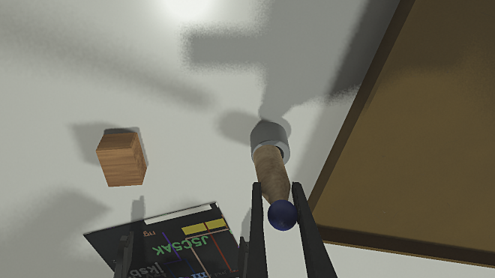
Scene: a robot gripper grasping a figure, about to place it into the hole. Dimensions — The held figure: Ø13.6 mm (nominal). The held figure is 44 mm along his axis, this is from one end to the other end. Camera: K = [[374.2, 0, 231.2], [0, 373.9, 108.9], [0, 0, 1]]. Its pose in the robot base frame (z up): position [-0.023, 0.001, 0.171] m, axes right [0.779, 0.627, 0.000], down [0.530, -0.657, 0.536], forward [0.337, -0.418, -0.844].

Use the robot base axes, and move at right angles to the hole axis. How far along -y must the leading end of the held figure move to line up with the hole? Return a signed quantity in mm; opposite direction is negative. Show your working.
Move right ≈ 2.1 mm, along [0.67, 0.74, 0.00]
Move to the far side ≈ 10.5 mm, along [0.74, -0.67, 0.00]
y: 2.1 × 0.74 + 10.5 × -0.67 = -5.5 mm
=> 5.5
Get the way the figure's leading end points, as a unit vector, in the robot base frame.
[-0.07, -0.06, -1.00]
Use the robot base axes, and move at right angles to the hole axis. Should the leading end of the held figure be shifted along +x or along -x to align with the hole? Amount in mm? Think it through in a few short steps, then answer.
Move right ≈ 2.1 mm, along [0.67, 0.74, 0.00]
Move to the far side ≈ 10.5 mm, along [0.74, -0.67, 0.00]
x: 2.1 × 0.67 + 10.5 × 0.74 = 9.2 mm
=> 9.2 mm +x
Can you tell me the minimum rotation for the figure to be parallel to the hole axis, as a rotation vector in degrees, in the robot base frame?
[3, -4, 0]
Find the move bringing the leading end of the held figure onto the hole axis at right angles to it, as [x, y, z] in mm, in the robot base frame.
[9.2, -5.5, 0.0]
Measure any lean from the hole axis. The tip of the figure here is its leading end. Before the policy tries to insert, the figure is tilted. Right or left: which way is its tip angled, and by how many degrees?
Left, 5 degrees
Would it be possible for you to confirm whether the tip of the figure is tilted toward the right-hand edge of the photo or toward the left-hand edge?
It is tilted toward the left-hand edge.
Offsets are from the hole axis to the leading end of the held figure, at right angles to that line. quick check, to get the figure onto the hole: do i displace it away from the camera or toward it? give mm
away from the camera, 10.5 mm
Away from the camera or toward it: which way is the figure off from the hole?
toward
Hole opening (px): (270, 155)
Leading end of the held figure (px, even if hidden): (266, 155)
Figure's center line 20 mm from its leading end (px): (274, 183)
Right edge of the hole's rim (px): (284, 154)
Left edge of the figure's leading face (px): (253, 157)
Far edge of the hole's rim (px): (272, 165)
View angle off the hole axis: 40 degrees
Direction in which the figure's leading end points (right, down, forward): [-0.09, -0.53, 0.84]
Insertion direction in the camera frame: [0.00, -0.54, 0.84]
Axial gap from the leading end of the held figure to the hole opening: 11.8 mm
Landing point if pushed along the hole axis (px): (264, 140)
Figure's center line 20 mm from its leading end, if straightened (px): (270, 183)
